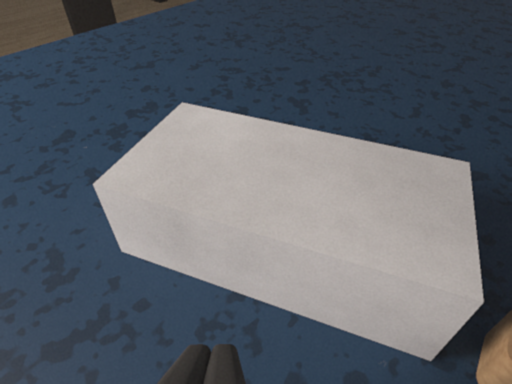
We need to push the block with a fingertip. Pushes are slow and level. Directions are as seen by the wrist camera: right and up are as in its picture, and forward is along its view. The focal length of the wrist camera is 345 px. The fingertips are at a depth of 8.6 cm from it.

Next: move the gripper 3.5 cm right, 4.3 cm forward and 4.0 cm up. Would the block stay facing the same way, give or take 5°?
No
